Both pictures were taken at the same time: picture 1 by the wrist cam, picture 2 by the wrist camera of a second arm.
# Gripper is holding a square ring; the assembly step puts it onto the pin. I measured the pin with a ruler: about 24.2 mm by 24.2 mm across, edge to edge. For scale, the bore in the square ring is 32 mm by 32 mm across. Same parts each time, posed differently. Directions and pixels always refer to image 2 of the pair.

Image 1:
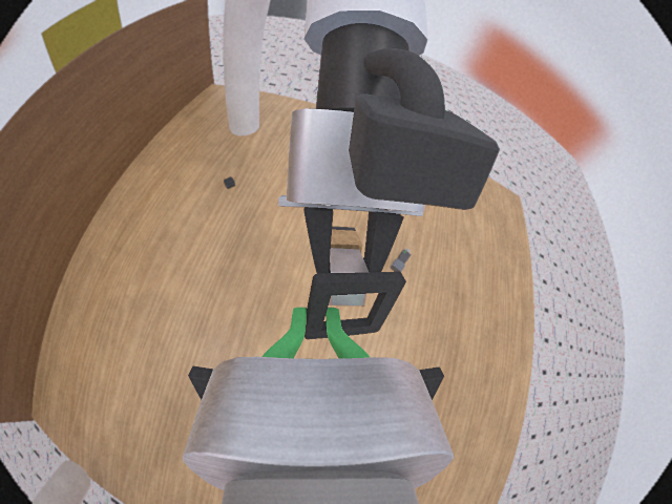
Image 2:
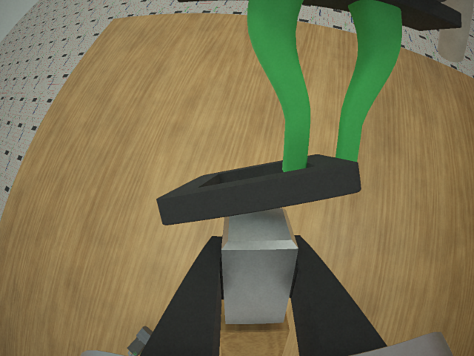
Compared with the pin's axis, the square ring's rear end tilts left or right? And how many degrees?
12.7° left
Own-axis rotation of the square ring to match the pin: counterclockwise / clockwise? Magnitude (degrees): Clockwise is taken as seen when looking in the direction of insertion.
4.4° counterclockwise
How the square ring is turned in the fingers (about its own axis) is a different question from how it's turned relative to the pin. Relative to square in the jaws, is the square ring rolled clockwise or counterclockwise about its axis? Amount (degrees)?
8.0° clockwise
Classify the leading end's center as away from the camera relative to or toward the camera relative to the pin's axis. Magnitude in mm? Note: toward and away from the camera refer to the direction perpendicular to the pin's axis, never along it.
1 mm away
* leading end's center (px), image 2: (261, 191)
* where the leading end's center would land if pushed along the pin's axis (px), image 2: (259, 221)
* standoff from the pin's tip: 12 mm

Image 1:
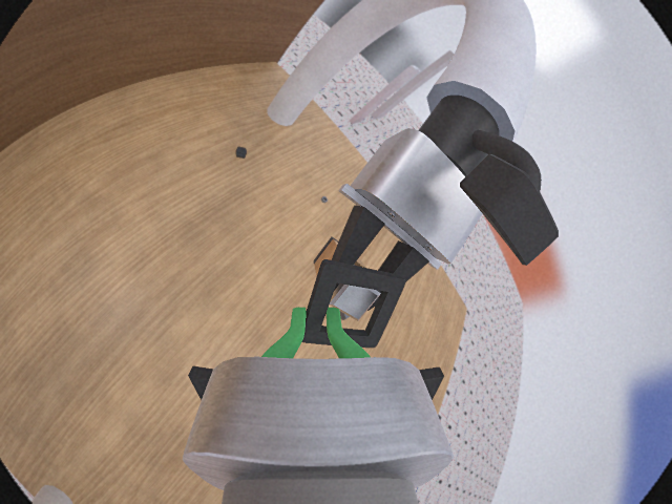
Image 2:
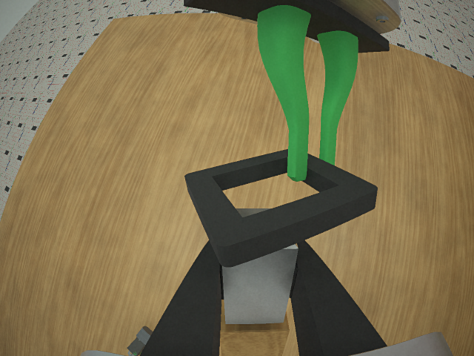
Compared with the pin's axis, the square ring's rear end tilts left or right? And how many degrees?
7.3° left
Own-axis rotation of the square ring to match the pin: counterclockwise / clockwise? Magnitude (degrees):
20.0° clockwise
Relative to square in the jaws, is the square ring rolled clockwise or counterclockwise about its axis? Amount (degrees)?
15.7° clockwise
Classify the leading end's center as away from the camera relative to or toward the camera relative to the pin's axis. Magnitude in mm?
3 mm away
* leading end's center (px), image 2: (271, 198)
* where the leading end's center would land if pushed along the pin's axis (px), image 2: (270, 218)
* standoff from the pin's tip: 8 mm
